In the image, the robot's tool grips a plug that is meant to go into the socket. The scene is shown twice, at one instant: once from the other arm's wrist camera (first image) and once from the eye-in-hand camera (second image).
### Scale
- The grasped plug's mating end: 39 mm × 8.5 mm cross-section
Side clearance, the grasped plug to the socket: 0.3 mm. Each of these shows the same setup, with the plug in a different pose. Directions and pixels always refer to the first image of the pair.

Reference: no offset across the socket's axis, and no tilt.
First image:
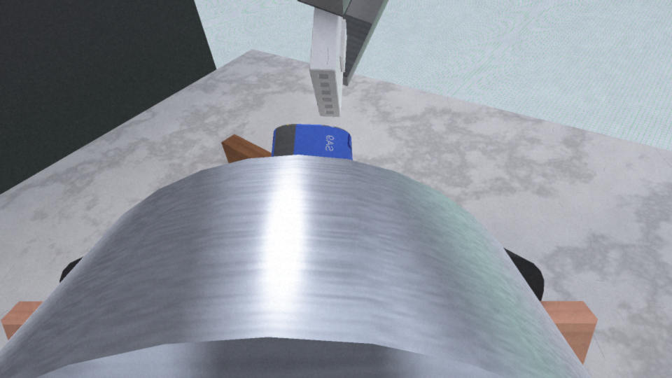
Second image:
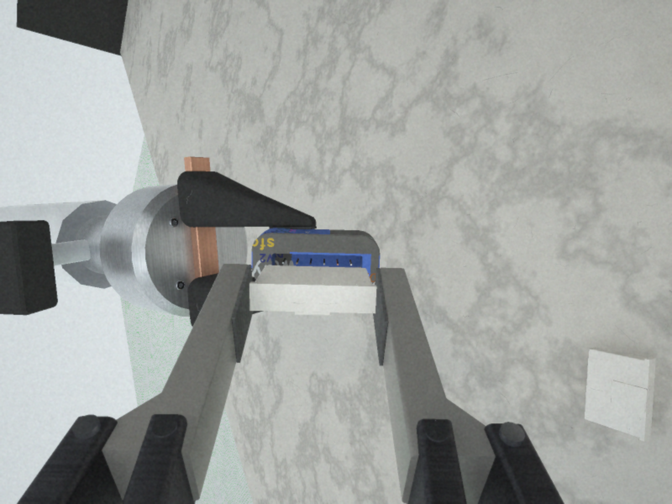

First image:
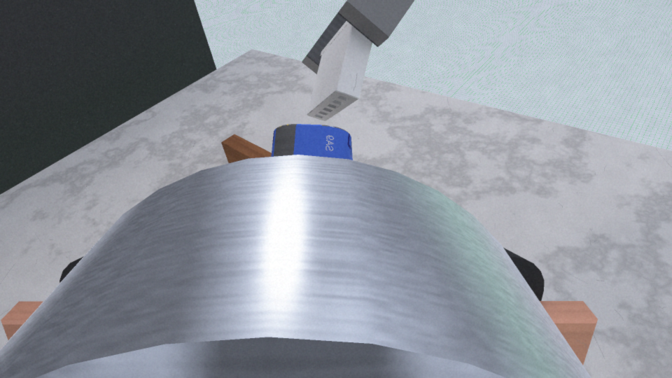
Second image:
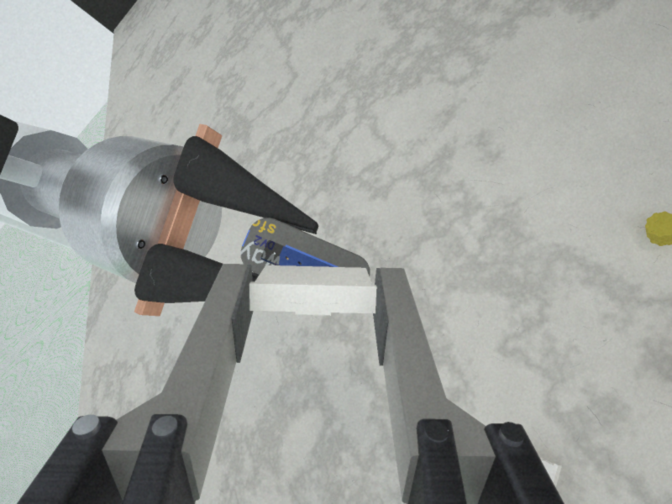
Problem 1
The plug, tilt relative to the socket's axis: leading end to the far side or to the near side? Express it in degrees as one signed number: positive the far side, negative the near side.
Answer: 6
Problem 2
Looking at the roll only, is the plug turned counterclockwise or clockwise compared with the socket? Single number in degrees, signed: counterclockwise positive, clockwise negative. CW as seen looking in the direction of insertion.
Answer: 22
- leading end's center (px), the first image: (330, 108)
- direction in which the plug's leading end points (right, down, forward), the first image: [-0.23, 0.97, -0.12]

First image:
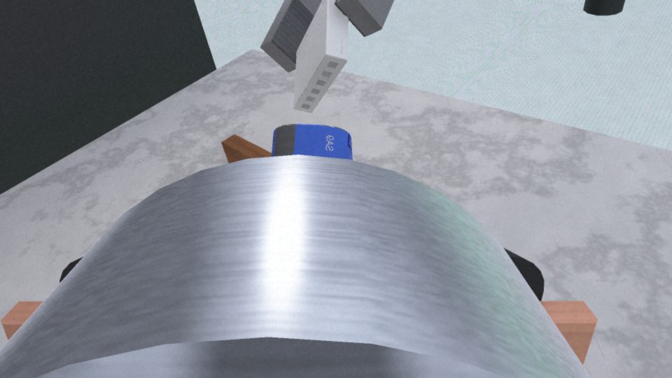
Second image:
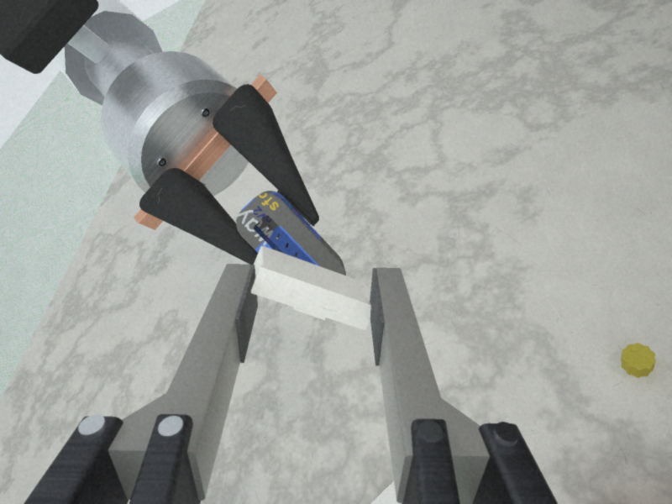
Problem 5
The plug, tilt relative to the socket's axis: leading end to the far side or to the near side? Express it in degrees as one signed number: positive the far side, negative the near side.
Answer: -8
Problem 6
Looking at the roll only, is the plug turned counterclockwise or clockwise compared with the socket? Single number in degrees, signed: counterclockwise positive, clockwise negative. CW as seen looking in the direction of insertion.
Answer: 25
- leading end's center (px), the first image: (318, 87)
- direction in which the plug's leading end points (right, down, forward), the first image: [-0.02, 0.93, -0.36]
